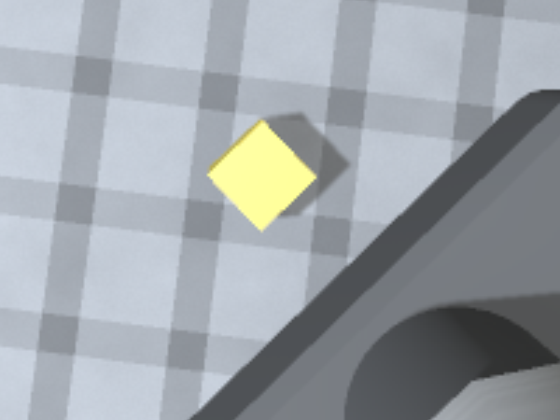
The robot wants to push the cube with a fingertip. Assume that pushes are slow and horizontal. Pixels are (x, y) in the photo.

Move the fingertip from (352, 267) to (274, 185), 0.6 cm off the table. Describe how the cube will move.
It slides along with almost no turn.
